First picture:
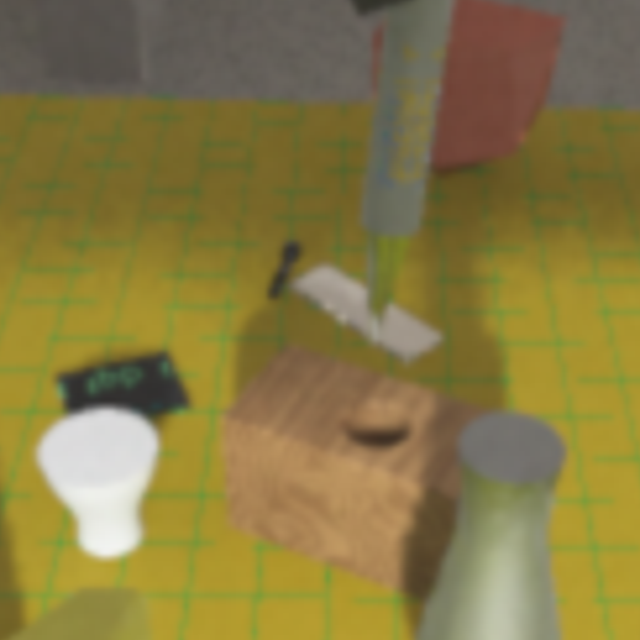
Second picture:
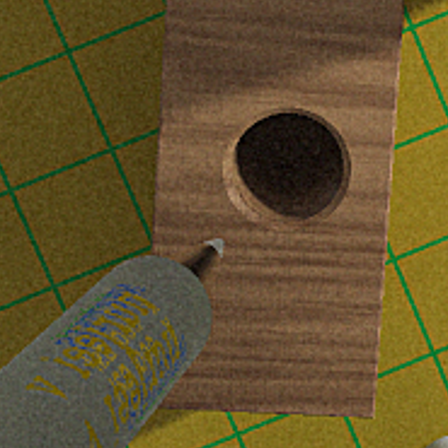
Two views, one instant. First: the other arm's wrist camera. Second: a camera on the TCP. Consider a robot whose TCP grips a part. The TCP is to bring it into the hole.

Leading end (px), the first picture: (373, 342)
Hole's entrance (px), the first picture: (378, 424)
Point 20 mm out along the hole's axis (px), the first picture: (380, 355)
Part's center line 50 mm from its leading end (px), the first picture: (401, 135)
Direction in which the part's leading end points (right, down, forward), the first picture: [-0.13, 0.84, 0.53]
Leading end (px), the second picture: (219, 243)
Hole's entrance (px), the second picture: (287, 169)
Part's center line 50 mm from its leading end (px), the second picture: (92, 378)
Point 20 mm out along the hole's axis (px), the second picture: (277, 212)
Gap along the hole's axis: 17.2 mm
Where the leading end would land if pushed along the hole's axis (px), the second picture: (231, 204)
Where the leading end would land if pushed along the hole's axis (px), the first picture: (371, 400)

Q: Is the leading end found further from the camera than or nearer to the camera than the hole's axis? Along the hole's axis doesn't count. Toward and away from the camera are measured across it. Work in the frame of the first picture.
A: Further

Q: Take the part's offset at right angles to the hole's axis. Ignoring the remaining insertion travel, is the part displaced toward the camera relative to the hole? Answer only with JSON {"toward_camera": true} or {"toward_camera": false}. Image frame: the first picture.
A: {"toward_camera": false}

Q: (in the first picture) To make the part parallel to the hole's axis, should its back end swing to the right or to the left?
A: Left

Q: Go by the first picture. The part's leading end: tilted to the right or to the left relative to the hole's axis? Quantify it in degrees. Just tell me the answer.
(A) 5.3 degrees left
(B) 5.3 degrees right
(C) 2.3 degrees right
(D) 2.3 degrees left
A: A

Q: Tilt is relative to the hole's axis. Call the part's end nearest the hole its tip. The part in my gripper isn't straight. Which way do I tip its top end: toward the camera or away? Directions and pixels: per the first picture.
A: Toward the camera.

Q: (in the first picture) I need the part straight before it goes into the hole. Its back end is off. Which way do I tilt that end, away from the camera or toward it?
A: Toward the camera.
